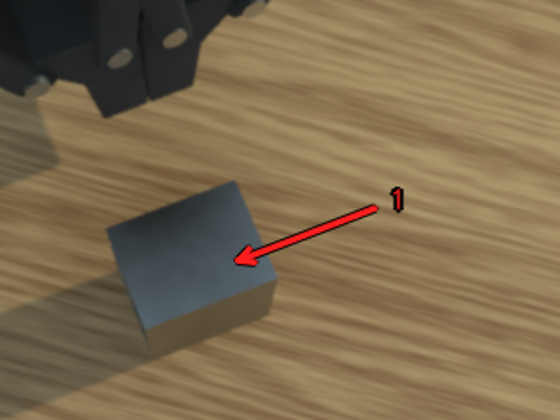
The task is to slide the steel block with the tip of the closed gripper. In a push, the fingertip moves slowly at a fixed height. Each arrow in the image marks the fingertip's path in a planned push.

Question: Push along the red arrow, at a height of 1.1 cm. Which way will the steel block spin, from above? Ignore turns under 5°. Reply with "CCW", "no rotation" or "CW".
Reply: no rotation
